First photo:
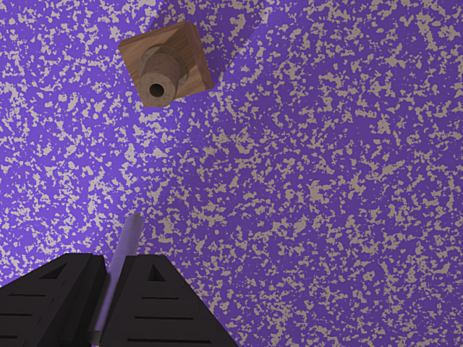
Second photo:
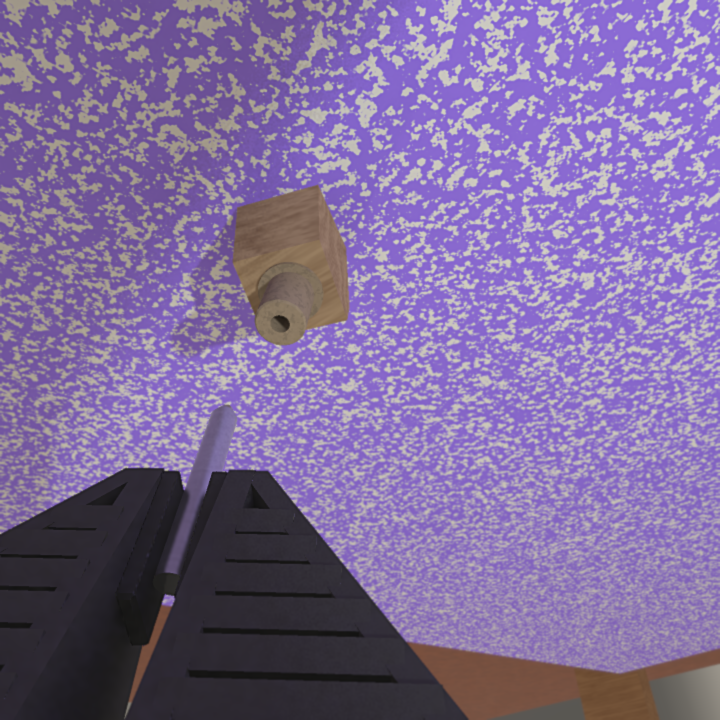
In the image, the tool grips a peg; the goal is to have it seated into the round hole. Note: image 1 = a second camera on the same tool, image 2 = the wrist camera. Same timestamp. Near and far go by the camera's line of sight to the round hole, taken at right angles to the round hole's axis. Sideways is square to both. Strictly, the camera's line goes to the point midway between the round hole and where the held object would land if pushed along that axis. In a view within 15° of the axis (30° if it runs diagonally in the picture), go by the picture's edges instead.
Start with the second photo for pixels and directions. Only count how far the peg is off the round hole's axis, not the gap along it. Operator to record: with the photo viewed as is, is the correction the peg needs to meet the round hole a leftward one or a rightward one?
Rightward

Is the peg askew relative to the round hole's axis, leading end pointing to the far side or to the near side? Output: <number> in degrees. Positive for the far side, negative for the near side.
-1

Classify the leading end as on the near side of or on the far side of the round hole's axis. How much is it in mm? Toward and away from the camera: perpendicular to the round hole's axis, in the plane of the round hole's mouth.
near side, 8.8 mm

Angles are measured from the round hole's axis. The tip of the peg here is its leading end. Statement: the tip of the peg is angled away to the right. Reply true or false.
false

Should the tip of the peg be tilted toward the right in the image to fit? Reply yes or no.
yes

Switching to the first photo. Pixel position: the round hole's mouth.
[156, 90]

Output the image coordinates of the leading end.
[136, 215]

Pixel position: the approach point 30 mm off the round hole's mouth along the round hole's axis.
[140, 145]

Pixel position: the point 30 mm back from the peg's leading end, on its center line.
[101, 327]

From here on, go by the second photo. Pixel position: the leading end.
[227, 408]

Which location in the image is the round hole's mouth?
[280, 323]

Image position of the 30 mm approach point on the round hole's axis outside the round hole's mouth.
[252, 405]

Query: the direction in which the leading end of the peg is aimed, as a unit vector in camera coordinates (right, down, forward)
[0.03, -0.55, 0.83]

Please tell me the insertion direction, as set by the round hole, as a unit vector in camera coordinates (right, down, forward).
[0.06, -0.53, 0.85]

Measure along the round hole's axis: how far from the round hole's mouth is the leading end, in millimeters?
44.0 mm

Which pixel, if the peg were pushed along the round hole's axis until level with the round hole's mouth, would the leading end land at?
[276, 283]

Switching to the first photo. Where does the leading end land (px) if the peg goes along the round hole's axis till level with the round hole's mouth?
[160, 120]
